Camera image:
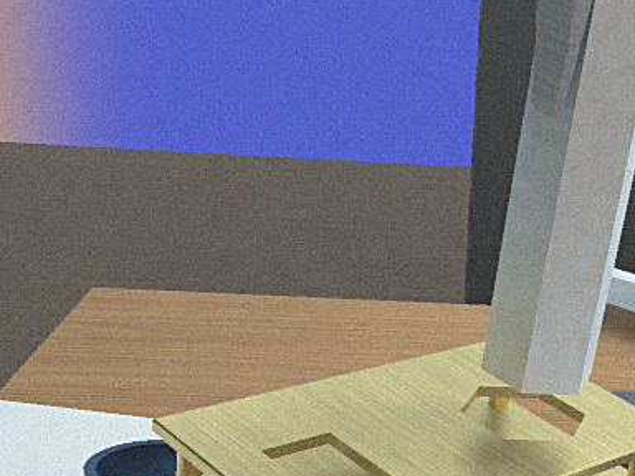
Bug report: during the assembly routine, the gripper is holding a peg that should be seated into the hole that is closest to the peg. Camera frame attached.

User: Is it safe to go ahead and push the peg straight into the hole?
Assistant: Yes. It's lined up and straight, so slide it straight in.
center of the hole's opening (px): (523, 412)
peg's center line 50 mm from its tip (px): (580, 142)
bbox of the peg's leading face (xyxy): [482, 348, 589, 395]
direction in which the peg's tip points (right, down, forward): [-0.16, 0.87, 0.46]
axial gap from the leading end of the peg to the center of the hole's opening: 10.7 mm
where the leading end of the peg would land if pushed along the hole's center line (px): (528, 415)
